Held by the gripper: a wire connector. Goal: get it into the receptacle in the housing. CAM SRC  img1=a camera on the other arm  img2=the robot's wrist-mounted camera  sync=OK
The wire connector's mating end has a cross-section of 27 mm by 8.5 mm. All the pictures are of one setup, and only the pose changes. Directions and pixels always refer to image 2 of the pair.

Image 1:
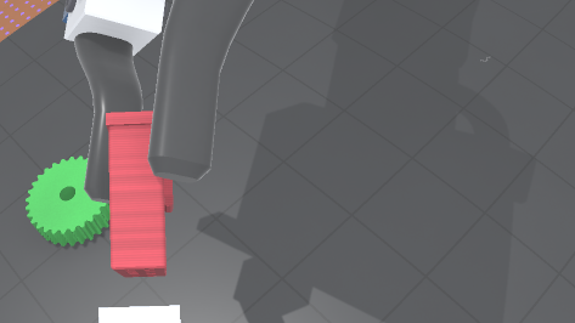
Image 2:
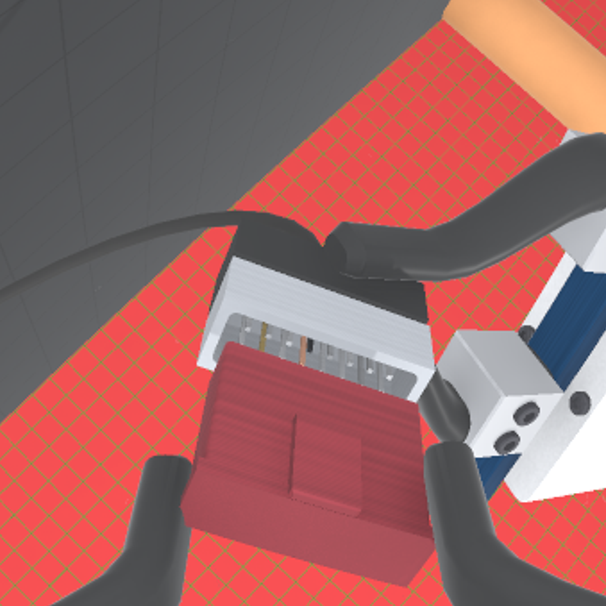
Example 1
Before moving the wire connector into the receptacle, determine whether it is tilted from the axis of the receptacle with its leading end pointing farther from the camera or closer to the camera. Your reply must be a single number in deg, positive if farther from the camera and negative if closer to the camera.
0.1
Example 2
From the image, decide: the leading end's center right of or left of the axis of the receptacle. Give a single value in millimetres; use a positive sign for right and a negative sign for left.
0.0
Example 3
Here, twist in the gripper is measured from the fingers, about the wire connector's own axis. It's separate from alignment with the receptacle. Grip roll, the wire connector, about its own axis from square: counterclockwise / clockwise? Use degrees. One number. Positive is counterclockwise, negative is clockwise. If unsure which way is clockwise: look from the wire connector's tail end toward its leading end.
-24.6
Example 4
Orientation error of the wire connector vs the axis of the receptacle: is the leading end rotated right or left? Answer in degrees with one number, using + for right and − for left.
-0.1
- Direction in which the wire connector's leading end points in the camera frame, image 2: [0.02, -0.50, 0.86]

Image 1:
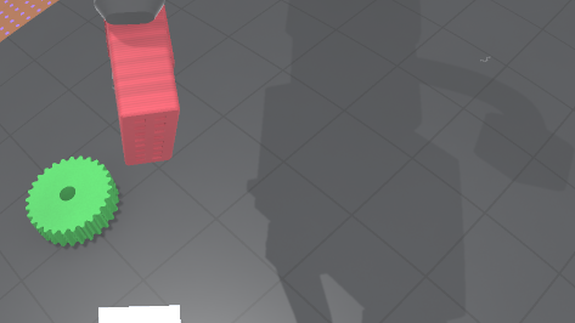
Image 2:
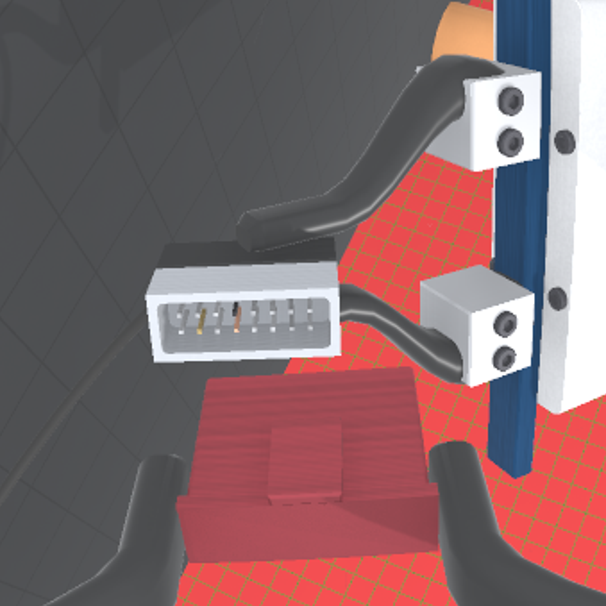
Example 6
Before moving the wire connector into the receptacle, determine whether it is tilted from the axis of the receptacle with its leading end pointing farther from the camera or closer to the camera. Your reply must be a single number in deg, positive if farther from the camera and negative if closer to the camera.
-7.0
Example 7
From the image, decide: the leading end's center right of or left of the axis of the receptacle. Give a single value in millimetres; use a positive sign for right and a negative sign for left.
10.3
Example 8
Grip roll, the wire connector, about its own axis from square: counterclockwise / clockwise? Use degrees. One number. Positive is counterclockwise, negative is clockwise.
2.0
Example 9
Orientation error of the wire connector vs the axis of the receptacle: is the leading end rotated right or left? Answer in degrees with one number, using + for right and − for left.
0.7
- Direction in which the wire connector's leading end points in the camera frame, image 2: [0.00, -0.48, 0.88]

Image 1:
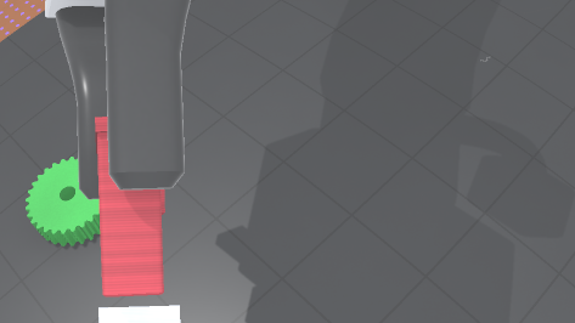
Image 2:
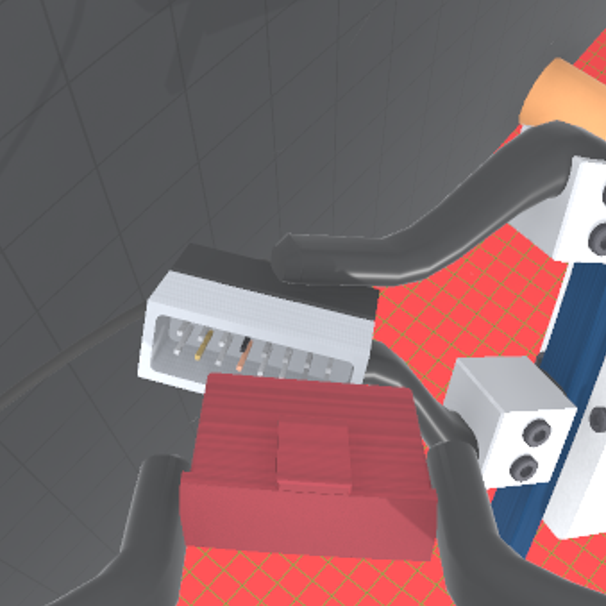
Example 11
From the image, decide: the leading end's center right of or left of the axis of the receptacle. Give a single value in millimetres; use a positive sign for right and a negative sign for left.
9.1
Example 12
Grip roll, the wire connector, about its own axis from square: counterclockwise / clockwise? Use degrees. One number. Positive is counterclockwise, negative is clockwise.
-8.5
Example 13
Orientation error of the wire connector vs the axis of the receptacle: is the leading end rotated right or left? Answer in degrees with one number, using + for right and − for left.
-8.2
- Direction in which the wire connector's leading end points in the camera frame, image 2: [-0.03, -0.39, 0.92]
